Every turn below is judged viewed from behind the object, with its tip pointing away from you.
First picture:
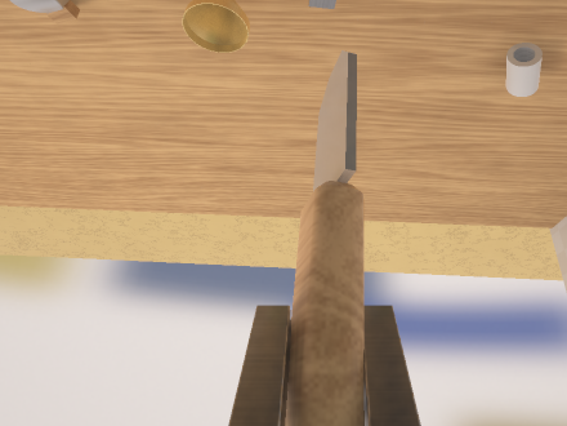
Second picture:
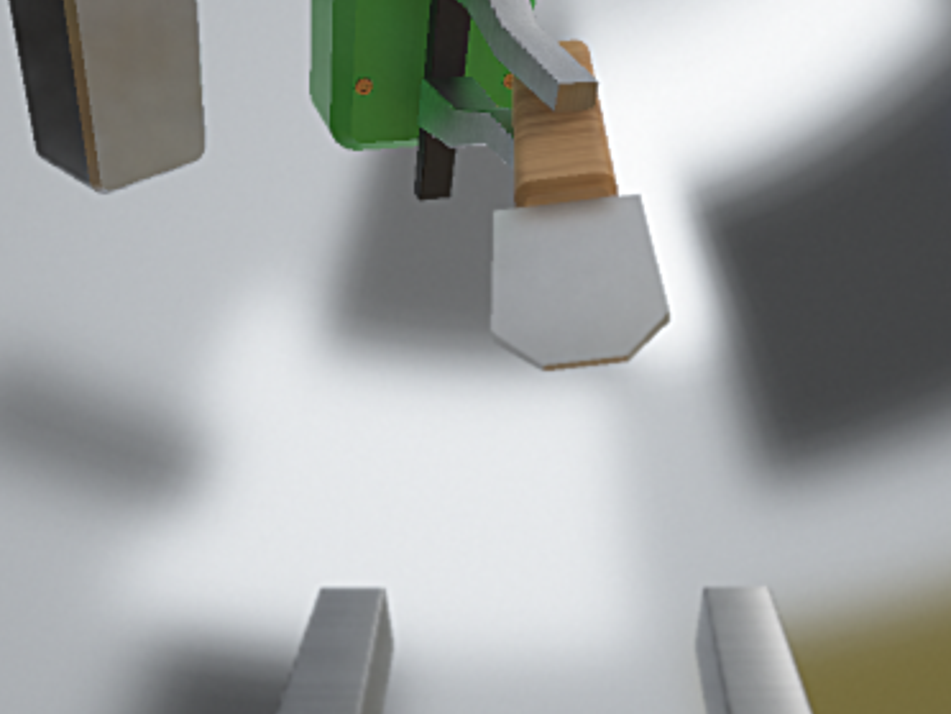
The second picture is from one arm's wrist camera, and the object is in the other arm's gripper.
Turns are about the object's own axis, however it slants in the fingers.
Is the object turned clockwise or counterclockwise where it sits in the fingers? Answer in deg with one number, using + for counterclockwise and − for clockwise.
-16
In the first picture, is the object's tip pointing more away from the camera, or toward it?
Away
